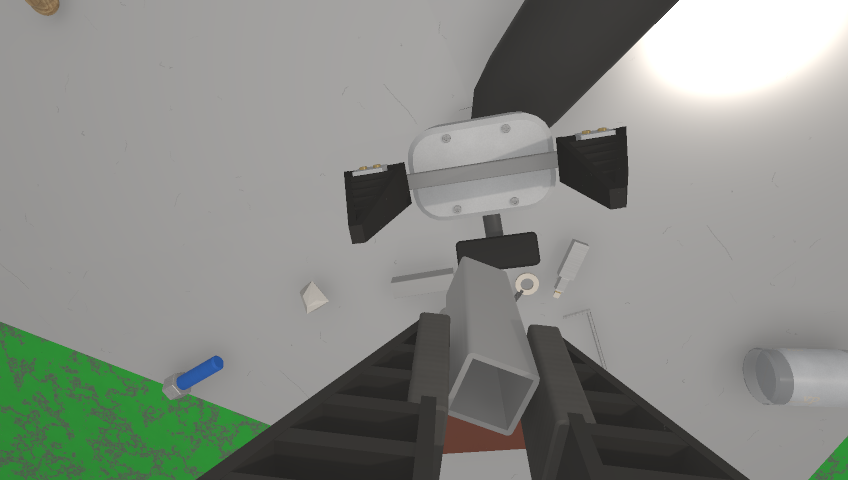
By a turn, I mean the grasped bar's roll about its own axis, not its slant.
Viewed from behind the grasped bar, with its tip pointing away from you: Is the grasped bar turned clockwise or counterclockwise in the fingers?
Clockwise
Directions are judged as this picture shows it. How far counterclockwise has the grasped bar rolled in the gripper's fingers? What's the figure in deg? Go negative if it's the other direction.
-15
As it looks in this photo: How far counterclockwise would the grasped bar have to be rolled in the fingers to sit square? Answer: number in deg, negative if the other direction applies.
15
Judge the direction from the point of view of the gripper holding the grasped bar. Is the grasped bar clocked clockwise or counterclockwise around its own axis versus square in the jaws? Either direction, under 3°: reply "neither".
Clockwise
